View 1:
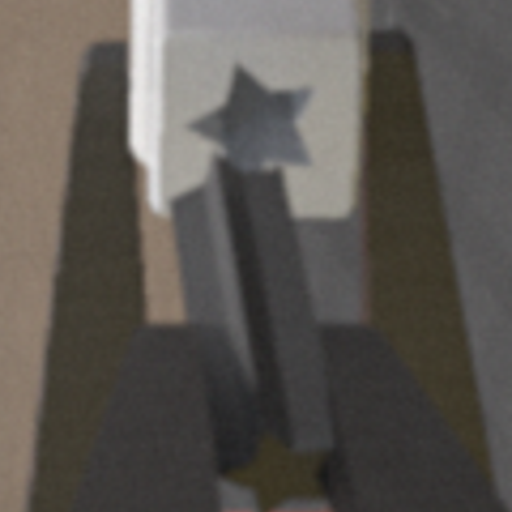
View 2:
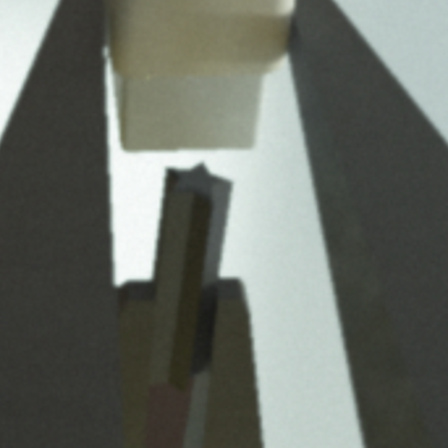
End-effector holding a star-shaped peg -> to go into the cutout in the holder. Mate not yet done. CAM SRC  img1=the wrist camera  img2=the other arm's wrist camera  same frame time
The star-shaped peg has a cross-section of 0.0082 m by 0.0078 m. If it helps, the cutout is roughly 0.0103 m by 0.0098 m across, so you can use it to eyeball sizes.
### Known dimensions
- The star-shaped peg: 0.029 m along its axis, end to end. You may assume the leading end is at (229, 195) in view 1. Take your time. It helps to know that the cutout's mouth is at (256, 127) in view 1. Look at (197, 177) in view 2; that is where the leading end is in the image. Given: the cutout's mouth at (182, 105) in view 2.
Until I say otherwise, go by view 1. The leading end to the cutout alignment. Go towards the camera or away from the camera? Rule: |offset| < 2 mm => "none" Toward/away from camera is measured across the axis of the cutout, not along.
none

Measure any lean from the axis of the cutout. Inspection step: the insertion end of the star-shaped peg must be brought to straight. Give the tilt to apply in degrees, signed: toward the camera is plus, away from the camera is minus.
-12°

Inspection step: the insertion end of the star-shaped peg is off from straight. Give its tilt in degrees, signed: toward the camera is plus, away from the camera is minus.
12°

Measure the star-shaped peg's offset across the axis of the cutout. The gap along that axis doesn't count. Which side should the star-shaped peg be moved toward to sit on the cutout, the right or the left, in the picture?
right

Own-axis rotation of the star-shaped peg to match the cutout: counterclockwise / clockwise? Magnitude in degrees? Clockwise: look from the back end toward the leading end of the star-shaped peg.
0°

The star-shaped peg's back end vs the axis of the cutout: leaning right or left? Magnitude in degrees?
3° right

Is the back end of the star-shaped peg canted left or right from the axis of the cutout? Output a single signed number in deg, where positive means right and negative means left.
3
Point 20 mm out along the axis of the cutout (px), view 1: (270, 237)
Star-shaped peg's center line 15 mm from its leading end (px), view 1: (254, 327)
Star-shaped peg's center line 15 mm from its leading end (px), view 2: (183, 280)
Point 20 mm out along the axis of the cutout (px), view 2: (172, 224)
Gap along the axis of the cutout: 1.11 cm
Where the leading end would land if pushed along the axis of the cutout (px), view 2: (203, 109)
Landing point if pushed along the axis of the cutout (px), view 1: (224, 136)
